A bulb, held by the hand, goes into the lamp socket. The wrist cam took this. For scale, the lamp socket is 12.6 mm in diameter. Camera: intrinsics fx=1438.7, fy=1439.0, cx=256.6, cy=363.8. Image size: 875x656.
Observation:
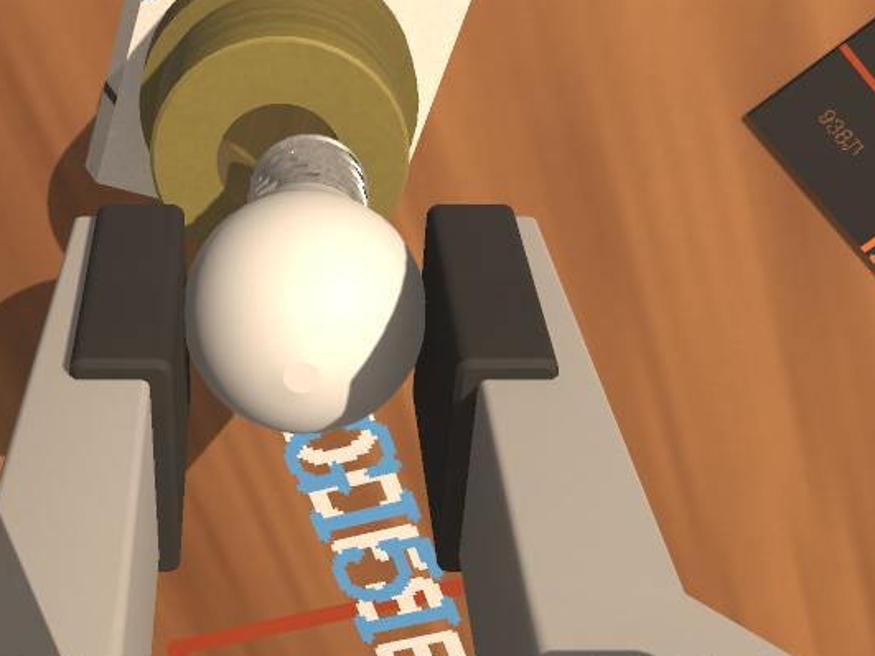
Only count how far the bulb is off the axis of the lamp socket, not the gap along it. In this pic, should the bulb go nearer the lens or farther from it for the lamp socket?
Nearer
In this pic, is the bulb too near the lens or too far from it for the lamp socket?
Too far
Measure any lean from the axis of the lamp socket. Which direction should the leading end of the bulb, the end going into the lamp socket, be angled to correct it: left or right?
left
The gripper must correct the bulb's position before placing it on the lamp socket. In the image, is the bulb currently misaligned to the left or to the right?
To the right
